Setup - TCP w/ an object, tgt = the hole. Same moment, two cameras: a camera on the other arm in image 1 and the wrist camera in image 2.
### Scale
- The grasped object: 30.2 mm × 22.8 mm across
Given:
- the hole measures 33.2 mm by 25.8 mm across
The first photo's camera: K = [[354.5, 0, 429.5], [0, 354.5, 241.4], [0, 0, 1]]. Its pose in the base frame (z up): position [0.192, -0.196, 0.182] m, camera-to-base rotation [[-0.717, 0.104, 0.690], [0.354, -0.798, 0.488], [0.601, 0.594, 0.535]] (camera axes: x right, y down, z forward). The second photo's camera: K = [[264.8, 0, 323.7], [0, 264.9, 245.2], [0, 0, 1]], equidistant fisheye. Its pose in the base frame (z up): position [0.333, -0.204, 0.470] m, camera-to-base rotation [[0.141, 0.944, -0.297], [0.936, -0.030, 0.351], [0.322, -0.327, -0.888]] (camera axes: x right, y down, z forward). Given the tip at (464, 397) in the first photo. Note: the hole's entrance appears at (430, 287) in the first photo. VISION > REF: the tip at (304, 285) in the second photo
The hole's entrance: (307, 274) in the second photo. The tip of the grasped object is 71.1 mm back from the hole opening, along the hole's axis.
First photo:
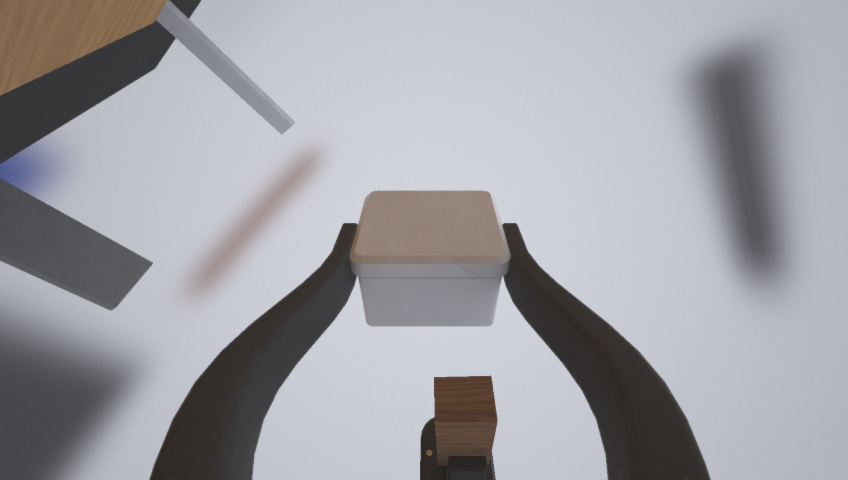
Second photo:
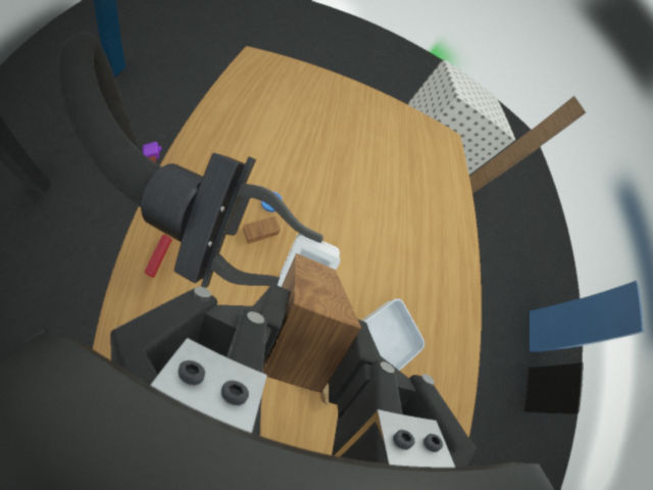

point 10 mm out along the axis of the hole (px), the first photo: (430, 304)
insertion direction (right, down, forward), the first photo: [0.00, -0.79, -0.62]
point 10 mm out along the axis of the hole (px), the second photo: (307, 278)
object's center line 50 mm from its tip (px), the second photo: (307, 333)
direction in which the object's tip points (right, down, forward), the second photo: [-0.09, -0.21, 0.97]
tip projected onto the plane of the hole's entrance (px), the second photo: (308, 252)
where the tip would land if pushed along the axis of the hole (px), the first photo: (475, 300)
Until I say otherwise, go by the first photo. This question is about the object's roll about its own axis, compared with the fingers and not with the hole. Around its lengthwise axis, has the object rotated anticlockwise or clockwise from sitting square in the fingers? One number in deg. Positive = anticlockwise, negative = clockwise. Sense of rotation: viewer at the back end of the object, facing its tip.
0
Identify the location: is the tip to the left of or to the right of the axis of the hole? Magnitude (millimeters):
right, 18 mm
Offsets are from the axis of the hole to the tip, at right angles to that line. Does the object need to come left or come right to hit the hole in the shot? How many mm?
Left, 18 mm
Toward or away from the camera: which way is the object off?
Toward the camera
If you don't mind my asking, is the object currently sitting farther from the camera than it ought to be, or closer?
closer
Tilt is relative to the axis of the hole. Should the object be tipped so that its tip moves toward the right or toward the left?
Its tip should move toward the right.
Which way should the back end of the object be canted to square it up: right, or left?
It should be canted left.
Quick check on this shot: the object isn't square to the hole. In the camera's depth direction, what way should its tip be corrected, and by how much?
Away from the camera, 3°
